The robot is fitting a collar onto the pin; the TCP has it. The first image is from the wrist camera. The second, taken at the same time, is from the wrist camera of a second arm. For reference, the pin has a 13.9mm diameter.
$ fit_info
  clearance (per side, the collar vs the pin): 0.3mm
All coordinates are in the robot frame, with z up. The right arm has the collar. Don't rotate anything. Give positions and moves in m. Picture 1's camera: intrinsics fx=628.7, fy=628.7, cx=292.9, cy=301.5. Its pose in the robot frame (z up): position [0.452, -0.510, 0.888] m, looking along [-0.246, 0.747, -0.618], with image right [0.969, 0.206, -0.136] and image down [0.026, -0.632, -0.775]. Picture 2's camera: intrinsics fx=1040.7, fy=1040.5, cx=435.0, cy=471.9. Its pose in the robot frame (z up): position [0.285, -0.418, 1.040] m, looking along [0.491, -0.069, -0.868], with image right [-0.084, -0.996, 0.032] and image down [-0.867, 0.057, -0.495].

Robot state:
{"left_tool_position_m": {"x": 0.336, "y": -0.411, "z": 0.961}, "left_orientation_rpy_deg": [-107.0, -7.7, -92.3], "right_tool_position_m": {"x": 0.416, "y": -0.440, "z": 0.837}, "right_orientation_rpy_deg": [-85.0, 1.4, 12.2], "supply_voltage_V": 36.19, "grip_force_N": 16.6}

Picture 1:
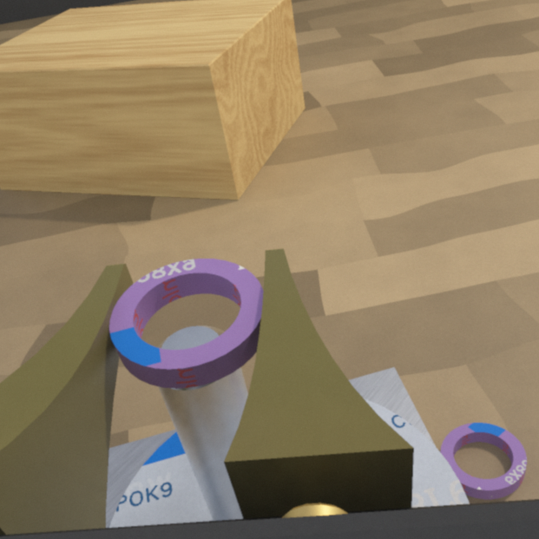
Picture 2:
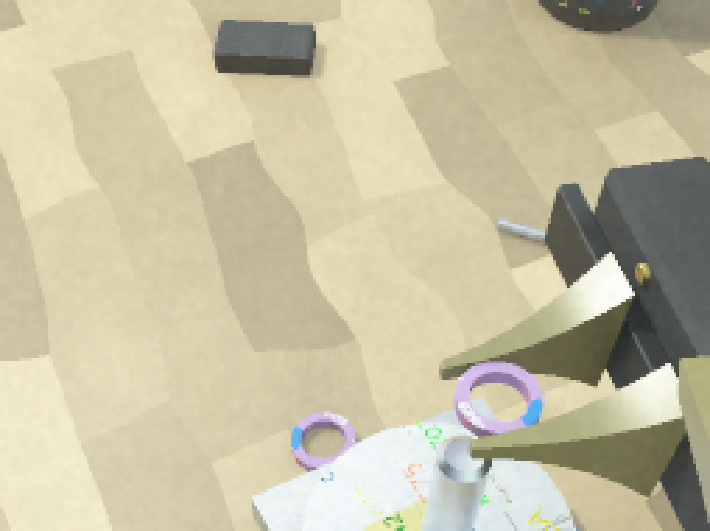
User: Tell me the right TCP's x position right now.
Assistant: 0.416 m
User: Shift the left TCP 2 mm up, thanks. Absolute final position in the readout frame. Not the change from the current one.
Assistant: {"x": 0.336, "y": -0.411, "z": 0.963}
